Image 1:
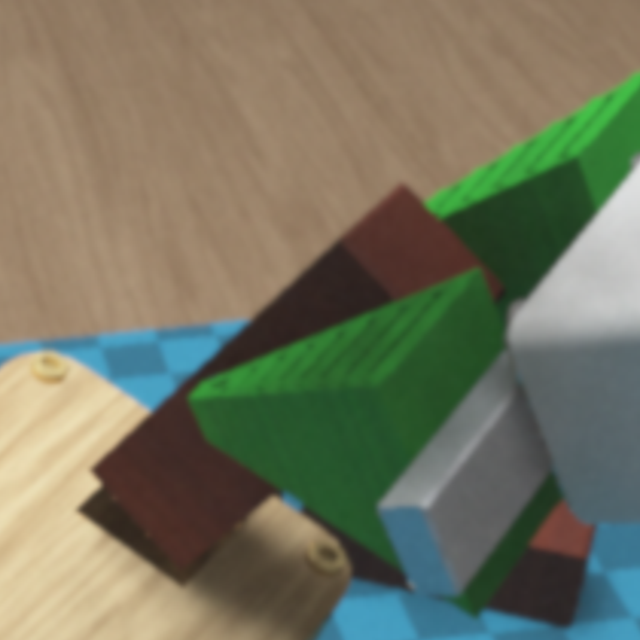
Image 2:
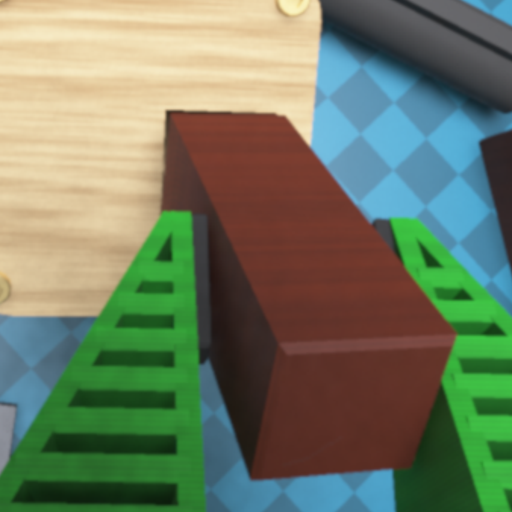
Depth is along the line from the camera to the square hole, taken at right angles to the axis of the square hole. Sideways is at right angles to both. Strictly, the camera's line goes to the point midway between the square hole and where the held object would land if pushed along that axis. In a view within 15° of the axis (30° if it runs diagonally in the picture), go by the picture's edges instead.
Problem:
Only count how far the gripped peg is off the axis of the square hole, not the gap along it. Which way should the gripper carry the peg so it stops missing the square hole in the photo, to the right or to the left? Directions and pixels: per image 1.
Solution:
It should carry it to the right.

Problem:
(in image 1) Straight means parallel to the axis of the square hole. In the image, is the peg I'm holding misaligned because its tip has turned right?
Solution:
No
